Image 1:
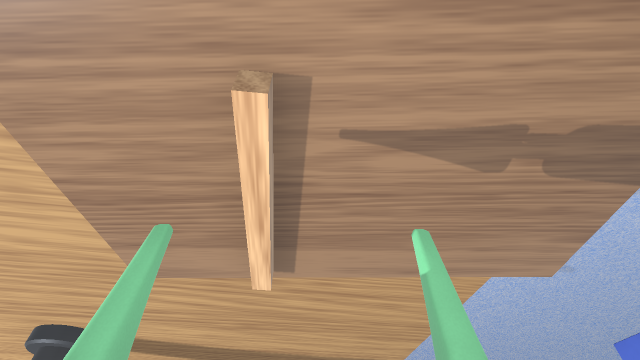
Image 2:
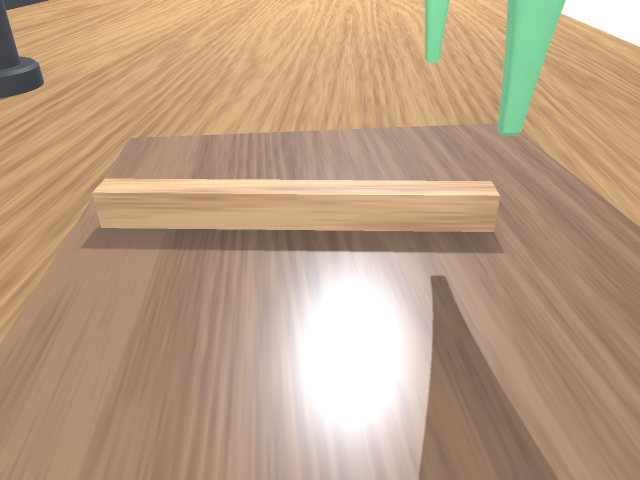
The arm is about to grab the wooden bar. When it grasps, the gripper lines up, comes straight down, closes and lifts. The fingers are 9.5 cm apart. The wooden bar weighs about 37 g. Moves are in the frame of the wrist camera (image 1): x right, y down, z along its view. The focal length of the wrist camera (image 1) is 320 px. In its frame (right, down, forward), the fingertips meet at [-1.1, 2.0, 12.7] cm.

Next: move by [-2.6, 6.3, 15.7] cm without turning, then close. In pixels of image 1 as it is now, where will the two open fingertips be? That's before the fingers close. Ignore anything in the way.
[225, 271] and [332, 274]

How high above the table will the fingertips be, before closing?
0.7 cm

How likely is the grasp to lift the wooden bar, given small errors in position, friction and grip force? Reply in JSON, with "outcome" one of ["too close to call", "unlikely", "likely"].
{"outcome": "likely"}
